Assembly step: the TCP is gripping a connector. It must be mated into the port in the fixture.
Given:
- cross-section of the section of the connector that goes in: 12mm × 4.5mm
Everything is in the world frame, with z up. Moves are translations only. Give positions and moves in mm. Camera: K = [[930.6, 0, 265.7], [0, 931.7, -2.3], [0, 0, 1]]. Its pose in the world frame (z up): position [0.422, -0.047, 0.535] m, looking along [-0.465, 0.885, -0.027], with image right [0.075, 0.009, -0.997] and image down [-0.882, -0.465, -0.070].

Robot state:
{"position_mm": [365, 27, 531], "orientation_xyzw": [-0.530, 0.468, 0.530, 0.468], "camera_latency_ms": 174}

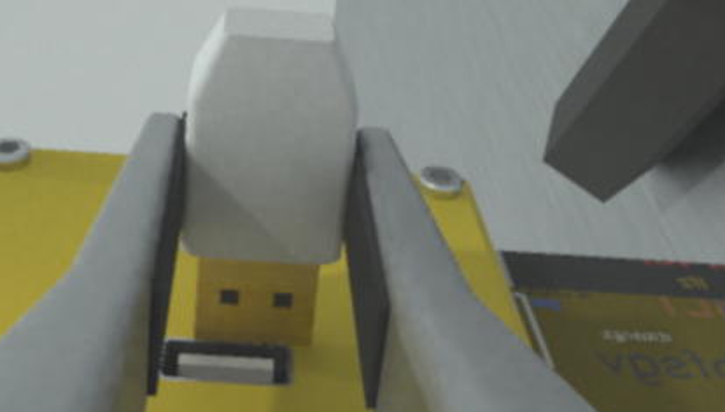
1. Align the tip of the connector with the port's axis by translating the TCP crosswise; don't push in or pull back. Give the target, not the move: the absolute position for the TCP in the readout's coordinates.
[365, 24, 533]
